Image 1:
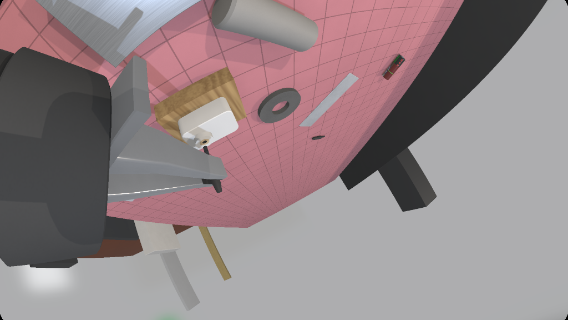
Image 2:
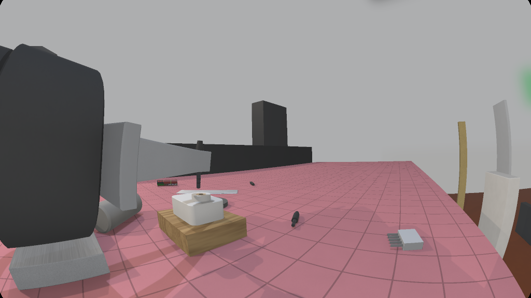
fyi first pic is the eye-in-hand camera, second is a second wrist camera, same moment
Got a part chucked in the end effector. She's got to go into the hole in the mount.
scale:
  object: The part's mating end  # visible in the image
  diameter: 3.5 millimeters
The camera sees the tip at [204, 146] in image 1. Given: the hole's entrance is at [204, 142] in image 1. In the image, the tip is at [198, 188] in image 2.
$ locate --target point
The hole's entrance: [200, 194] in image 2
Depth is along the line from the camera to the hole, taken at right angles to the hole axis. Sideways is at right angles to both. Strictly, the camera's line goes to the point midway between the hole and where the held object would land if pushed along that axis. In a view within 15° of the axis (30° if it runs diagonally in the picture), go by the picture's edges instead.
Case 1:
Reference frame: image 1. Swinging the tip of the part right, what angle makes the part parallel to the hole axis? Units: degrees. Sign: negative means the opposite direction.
-4.0

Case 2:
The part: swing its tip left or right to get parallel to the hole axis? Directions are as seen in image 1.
Left
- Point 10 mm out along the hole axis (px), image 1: [208, 151]
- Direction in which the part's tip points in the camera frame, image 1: [-0.41, -0.87, 0.28]
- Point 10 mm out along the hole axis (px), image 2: [200, 182]
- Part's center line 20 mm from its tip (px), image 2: [198, 164]
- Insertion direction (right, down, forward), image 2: [0.02, 1.00, -0.02]
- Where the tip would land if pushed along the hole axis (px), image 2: [198, 194]
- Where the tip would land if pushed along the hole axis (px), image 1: [202, 141]
